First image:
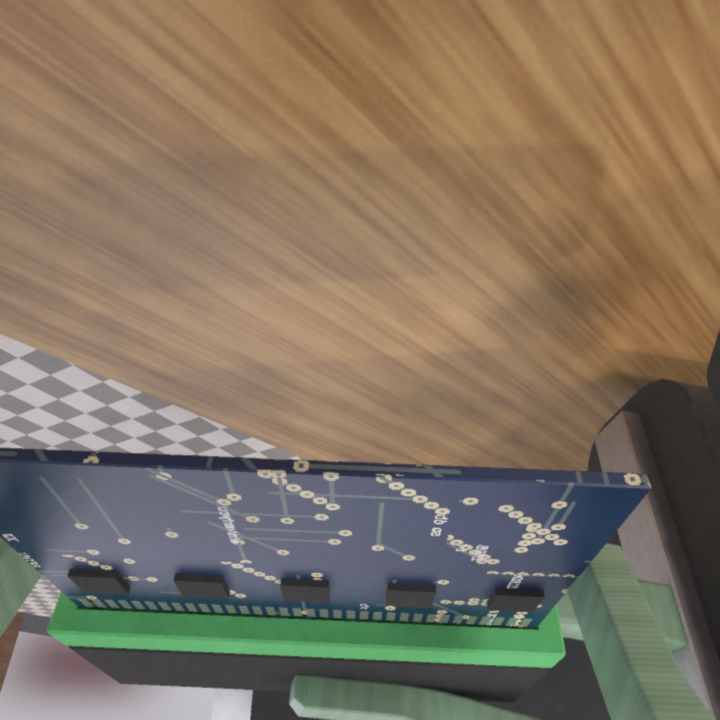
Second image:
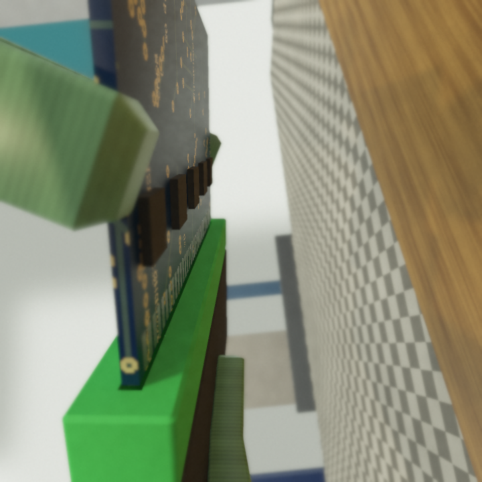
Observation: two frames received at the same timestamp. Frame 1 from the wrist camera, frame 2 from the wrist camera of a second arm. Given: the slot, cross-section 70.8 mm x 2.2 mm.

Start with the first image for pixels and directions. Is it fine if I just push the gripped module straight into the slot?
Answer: Yes. It's lined up and straight, so slide it straight in.

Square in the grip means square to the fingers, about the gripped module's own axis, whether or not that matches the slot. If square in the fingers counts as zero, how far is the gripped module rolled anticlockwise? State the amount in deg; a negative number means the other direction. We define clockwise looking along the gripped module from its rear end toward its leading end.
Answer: 0
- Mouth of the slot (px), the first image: [306, 612]
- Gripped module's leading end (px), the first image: [306, 611]
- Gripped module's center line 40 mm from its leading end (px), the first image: [282, 485]
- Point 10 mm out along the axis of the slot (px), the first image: [302, 589]
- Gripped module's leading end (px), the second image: [188, 261]
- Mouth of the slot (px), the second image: [188, 262]
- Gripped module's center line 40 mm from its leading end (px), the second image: [180, 4]
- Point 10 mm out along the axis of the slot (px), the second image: [186, 206]
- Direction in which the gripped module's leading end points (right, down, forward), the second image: [0.00, 0.96, 0.26]
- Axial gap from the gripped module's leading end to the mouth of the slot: 0.2 mm
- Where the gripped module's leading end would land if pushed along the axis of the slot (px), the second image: [189, 262]
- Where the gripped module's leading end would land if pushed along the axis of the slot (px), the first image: [306, 612]
